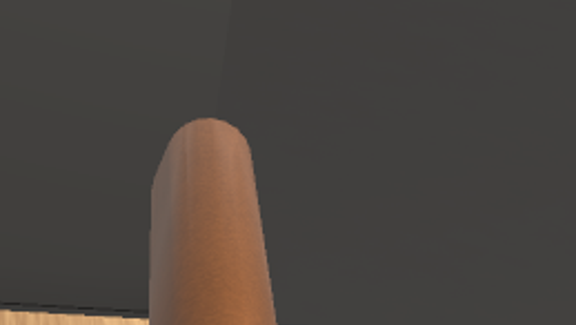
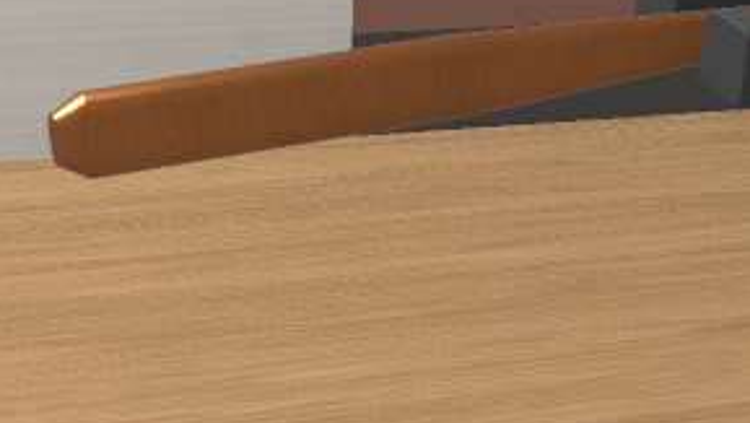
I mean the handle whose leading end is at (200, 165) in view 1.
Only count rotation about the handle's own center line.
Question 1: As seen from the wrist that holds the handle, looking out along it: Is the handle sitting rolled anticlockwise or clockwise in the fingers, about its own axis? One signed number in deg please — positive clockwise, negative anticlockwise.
+25
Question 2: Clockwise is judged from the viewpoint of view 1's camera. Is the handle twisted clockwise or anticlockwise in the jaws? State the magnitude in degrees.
clockwise, 25 deg
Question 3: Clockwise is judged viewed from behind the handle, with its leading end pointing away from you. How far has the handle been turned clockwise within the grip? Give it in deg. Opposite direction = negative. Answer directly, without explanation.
+25
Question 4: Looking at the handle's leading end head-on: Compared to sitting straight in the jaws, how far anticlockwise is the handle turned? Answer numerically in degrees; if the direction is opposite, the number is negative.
+25
